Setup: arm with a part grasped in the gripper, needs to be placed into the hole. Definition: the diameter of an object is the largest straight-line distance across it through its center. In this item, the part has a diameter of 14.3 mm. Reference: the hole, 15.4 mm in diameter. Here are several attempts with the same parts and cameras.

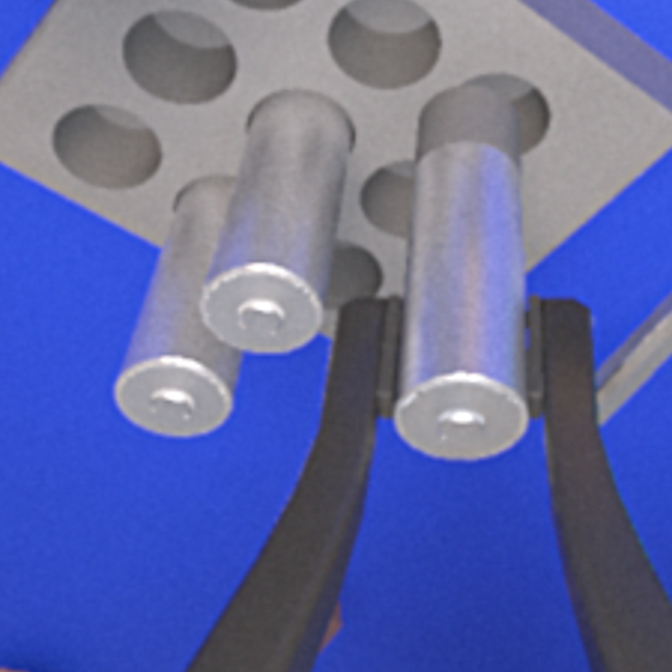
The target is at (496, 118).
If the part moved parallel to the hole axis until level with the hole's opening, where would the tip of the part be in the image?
(468, 118)

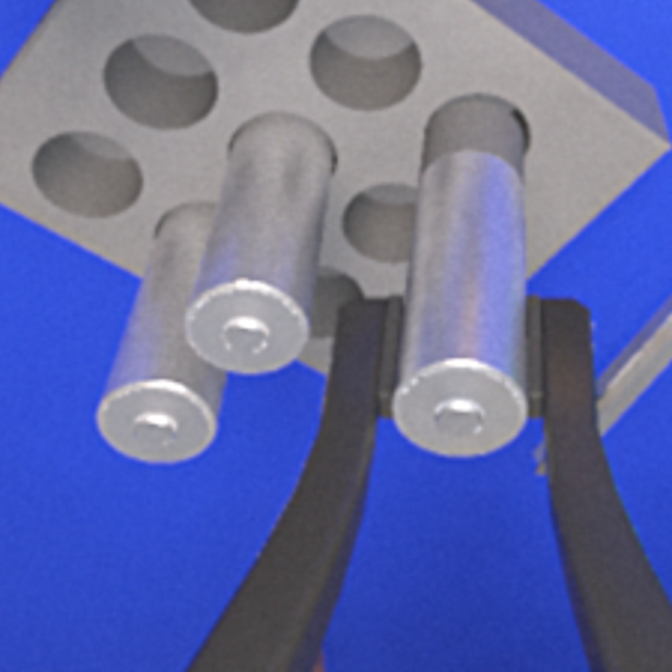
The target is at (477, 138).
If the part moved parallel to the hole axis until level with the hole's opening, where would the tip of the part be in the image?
(473, 138)

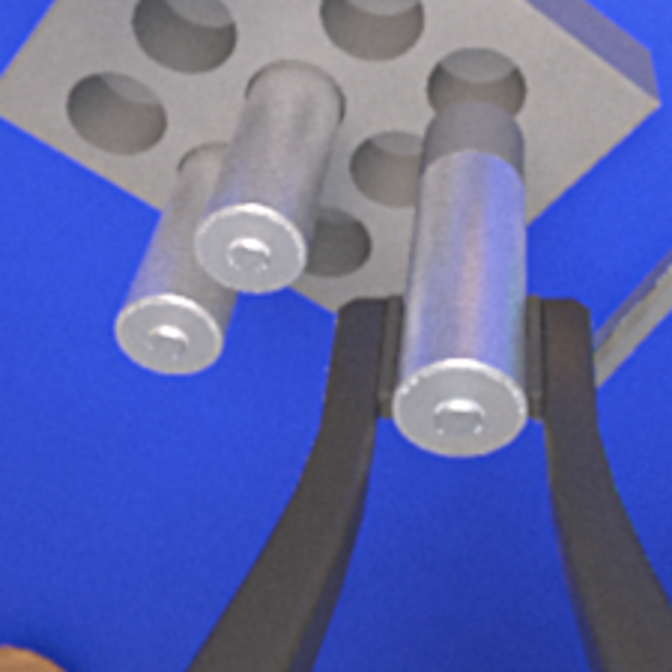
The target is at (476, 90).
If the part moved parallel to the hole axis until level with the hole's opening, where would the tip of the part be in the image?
(476, 90)

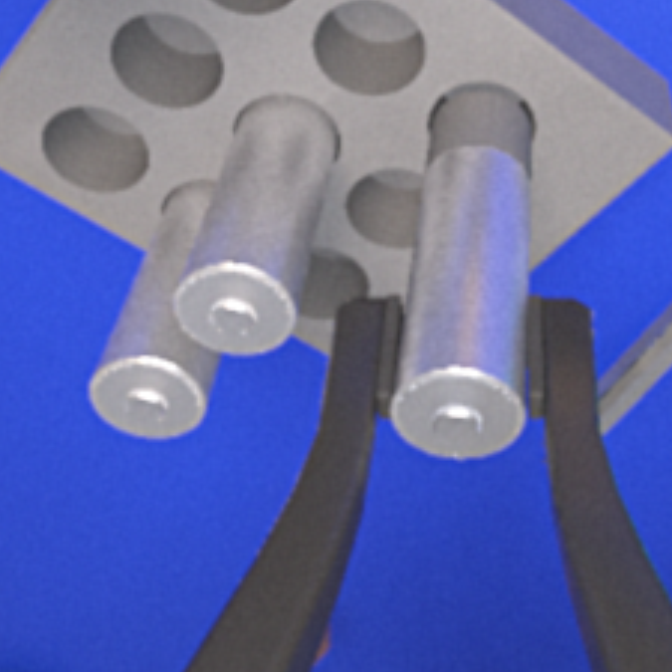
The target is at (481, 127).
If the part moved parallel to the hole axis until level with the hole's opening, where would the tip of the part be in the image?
(481, 129)

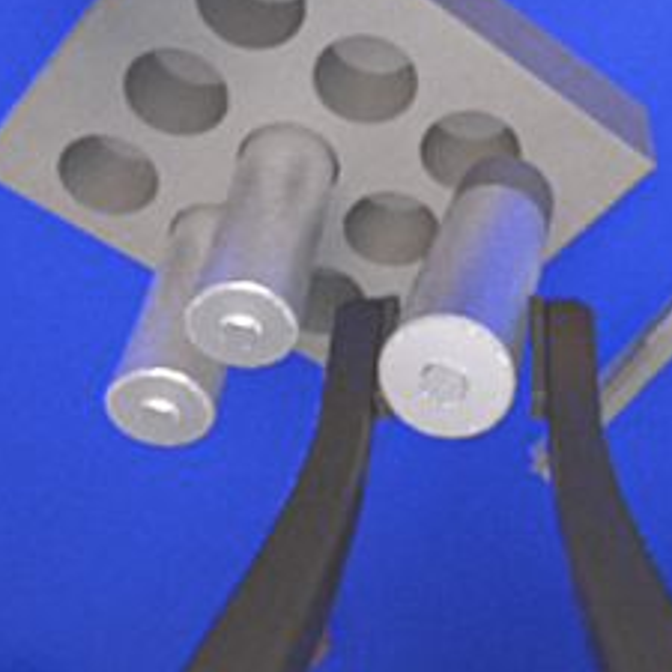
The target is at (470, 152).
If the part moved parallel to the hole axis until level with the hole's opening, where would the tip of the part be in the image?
(505, 163)

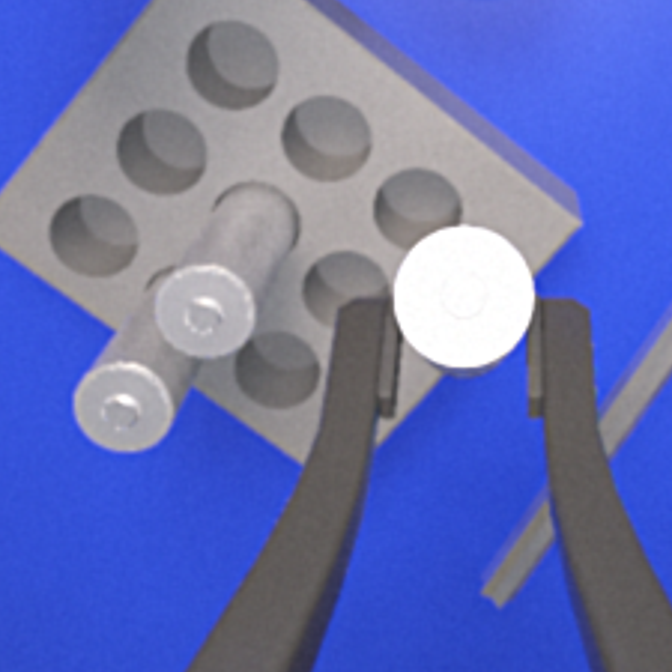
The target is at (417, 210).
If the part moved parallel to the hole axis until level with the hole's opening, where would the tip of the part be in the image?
(470, 244)

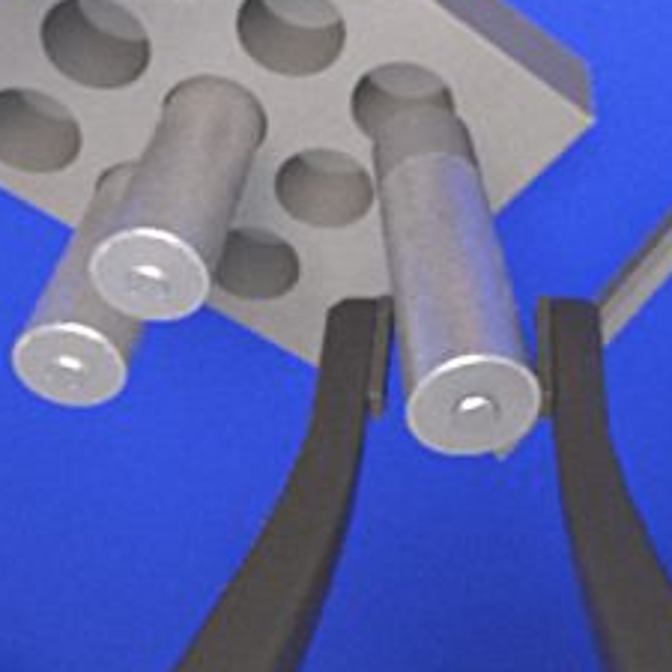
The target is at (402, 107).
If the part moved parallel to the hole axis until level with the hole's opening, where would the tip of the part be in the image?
(425, 119)

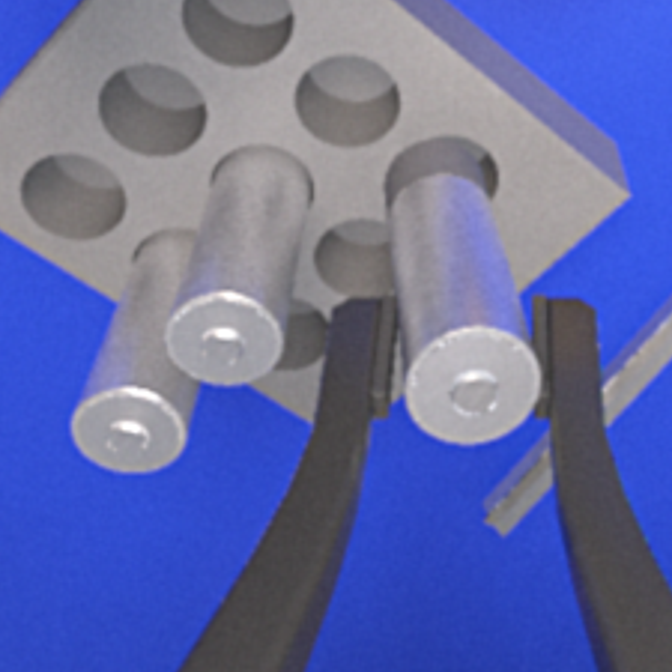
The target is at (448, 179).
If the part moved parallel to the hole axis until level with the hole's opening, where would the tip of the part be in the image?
(433, 159)
